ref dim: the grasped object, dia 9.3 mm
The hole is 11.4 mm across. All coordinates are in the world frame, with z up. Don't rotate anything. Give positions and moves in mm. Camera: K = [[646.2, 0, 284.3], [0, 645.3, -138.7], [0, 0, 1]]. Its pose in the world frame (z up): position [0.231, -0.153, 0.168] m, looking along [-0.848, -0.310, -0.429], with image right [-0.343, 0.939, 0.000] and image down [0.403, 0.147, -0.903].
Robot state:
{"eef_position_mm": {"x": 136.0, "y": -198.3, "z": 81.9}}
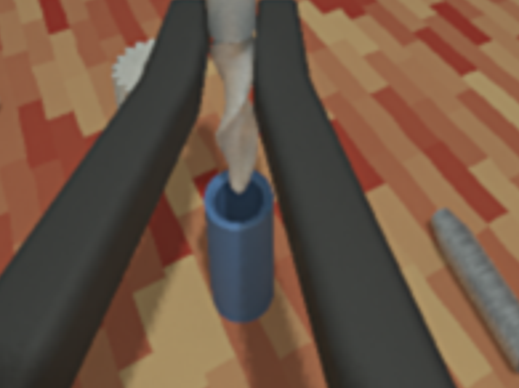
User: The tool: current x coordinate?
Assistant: 136.0 mm
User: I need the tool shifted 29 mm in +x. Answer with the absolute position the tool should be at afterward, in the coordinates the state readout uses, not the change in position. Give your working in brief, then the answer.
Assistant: Now at {"x": 136.0, "y": -198.3, "z": 81.9}
Move by {"x": 29.0, "y": 0.0, "z": 0.0}
x: 136.0 + 29.0 = 165.0
y: -198.3 + 0.0 = -198.3
z: 81.9 + 0.0 = 81.9
Answer: {"x": 165.0, "y": -198.3, "z": 81.9}
